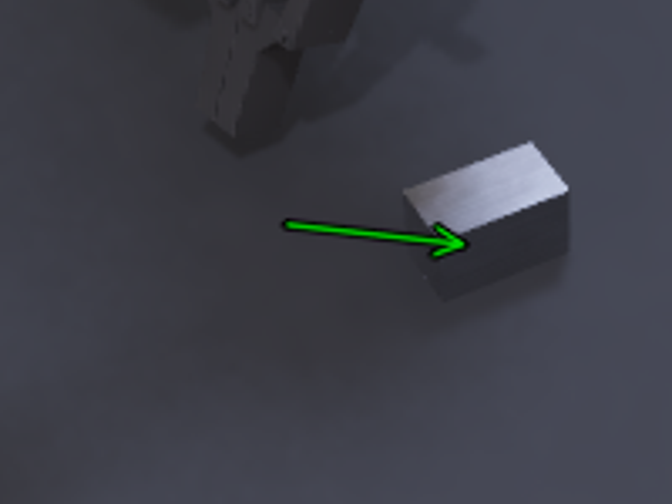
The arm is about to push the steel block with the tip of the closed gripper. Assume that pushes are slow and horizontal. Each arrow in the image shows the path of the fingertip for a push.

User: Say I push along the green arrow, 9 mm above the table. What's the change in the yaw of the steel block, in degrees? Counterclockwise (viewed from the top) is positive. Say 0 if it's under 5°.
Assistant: 13

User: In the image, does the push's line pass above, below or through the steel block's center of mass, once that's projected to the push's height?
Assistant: Below it

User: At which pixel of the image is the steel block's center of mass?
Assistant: [487, 222]

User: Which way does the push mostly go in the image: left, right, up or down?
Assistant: right
